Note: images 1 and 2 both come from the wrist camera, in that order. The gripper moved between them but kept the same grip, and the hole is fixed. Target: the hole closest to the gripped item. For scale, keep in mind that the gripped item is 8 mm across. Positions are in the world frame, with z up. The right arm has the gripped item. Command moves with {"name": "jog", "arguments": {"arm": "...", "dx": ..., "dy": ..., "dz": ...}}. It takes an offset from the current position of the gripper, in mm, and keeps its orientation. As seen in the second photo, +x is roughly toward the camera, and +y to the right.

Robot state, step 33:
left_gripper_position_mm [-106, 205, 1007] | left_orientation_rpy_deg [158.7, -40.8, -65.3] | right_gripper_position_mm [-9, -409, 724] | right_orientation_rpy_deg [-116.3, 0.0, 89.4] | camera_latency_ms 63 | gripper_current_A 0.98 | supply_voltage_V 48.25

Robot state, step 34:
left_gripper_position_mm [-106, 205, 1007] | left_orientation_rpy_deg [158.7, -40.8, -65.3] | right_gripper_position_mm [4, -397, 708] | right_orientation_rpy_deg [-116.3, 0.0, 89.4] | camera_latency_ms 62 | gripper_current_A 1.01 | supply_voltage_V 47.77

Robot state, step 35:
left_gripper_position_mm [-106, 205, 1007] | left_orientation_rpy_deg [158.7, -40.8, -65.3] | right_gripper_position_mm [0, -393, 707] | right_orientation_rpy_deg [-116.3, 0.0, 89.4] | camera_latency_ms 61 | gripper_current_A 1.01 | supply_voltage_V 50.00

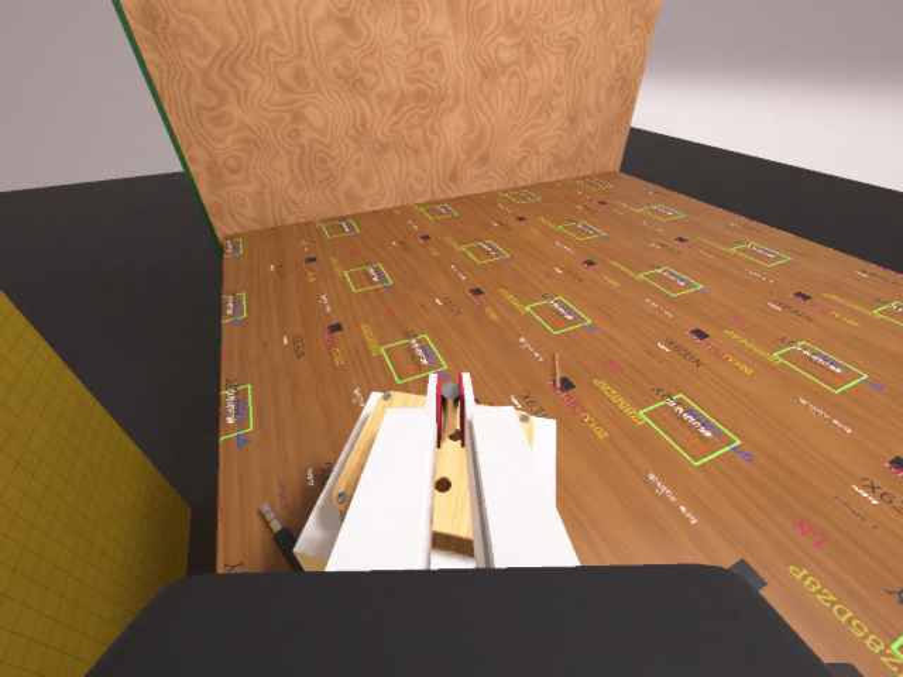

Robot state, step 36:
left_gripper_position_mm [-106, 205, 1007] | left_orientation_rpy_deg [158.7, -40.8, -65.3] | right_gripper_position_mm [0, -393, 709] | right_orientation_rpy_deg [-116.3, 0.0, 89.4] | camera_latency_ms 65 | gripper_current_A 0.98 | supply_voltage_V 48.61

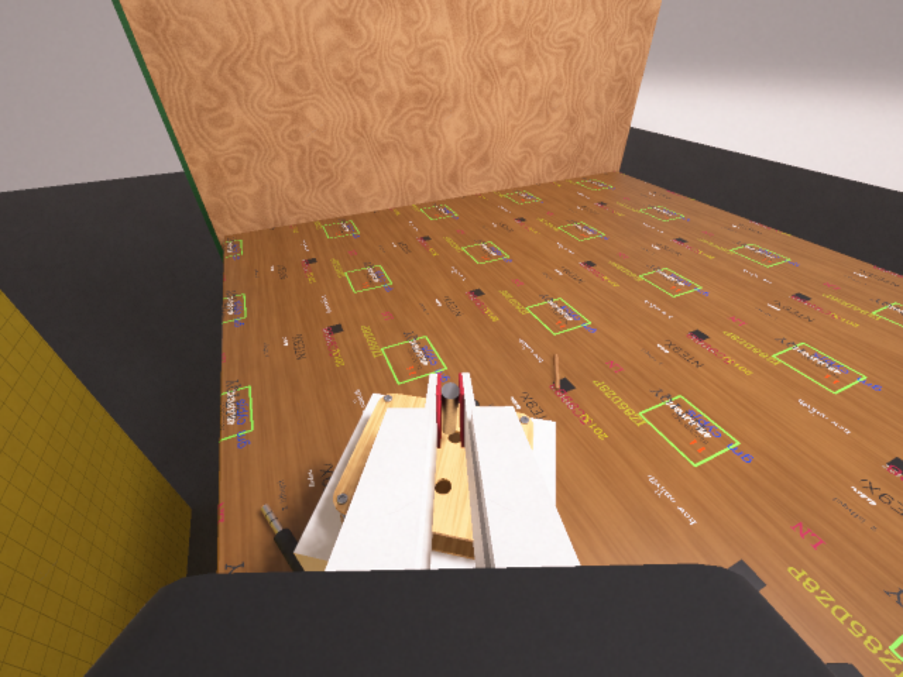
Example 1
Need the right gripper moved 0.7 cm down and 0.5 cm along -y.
{"name": "jog", "arguments": {"arm": "right", "dx": 0, "dy": -5, "dz": -7}}
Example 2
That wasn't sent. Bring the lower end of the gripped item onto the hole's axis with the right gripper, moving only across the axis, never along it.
{"name": "jog", "arguments": {"arm": "right", "dx": -2, "dy": 3, "dz": 0}}
